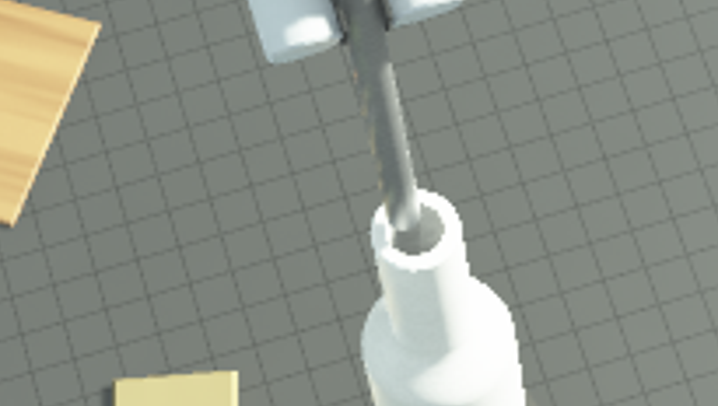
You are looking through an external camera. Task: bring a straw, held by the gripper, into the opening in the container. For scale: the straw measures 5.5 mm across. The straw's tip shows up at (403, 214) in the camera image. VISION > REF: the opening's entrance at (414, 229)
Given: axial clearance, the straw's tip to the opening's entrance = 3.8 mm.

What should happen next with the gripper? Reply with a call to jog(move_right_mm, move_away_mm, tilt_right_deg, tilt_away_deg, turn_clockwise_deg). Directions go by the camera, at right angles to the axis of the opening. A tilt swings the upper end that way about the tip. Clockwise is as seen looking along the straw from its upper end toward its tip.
jog(1.3, -0.9, 0, 0, 0)
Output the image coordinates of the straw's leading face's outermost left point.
(385, 218)
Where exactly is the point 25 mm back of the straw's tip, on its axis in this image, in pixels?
(386, 132)
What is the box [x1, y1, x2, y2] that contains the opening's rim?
[385, 203, 444, 255]
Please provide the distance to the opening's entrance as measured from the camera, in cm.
46.8 cm
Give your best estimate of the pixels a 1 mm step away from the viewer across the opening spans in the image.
5.7
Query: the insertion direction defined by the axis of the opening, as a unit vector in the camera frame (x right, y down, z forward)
[0.05, 0.40, 0.91]
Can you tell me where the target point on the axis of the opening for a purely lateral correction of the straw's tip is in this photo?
(412, 217)
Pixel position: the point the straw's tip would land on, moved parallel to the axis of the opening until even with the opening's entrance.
(405, 226)
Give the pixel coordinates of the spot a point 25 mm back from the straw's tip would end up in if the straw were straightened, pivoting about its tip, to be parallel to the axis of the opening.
(386, 132)
